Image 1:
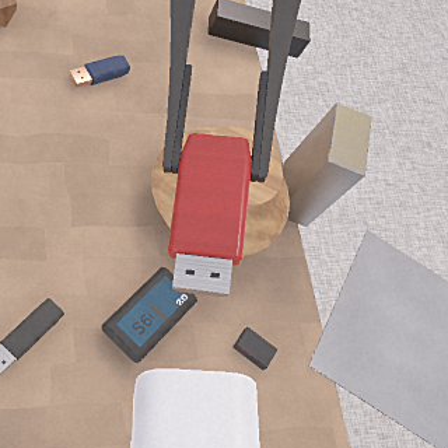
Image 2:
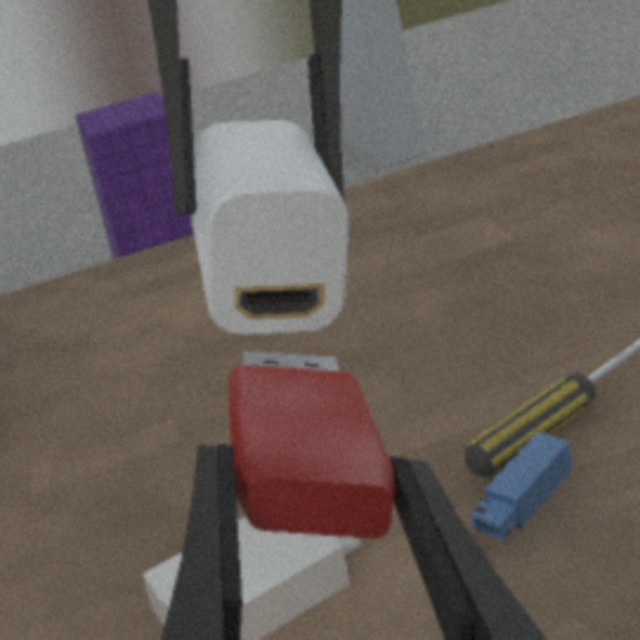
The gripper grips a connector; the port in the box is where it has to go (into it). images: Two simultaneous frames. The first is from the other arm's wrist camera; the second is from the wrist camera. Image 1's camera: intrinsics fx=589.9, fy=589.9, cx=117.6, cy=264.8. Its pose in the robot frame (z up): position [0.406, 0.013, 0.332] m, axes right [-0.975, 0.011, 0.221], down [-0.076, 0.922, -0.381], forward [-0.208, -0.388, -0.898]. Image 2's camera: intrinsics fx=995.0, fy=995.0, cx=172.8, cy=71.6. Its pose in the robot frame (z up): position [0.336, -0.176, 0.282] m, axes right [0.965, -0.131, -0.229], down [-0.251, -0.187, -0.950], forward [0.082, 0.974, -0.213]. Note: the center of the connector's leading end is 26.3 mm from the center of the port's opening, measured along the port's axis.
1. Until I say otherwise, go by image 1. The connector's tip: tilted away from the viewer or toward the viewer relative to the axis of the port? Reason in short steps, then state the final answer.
Tip at (200, 292)
30 mm back along its center line: (212, 183)
If it were straight, that would be at (199, 194)
The difference has a component of 13.4 px toward the viewer
At about 2.2 px/mm, that's 13.4 / 2.2 = 6.1 mm
Its back end leans asin(6.1 / 30) = 12° that way, so its tip points away from the viewer
So: away
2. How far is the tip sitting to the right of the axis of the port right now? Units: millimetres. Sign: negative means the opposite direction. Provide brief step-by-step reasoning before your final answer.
Tip at (200, 292), port at (185, 399)
Gap along the axis ≈ 26.3 mm
Pushed straight in, it lands at (200, 395)
Its miss has a component of 15.6 px to the right
Scale that way ≈ 4.35 px/mm
Offset = 15.6 / 4.35 = 3.6 mm
So: 3.6
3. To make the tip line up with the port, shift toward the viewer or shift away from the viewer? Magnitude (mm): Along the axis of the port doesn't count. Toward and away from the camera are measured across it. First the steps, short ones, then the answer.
Image 1: tip at (200, 292), port at (185, 399)
Image 2: tip at (287, 367), port at (279, 301)
Let g be the gap along the axis, d the offset away from image 1's camera, and s the offset to the right in image 1
s ≈ 3.6 mm
In image 1 it looks 26.2 mm out along the axis: 0.96 g - 0.27 d = 26.2
In image 2 it looks 9.7 mm out along the axis: 0.52 g + 0.78 d - 0.35 s = 9.7
Solving: g = 26.3 mm, d = -3.5 mm
So: away, 3.5 mm
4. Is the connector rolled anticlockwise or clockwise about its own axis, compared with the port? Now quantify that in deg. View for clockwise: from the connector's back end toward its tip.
clockwise, 4°
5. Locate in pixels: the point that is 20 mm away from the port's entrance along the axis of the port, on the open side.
(185, 320)
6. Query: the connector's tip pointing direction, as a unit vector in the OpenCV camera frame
[-0.15, 0.95, -0.27]
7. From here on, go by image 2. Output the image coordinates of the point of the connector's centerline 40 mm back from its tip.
(316, 497)
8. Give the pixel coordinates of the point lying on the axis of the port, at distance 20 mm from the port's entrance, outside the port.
(300, 364)
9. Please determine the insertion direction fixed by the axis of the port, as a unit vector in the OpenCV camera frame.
[-0.06, -0.28, 0.96]
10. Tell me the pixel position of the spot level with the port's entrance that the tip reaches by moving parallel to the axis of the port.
(262, 284)
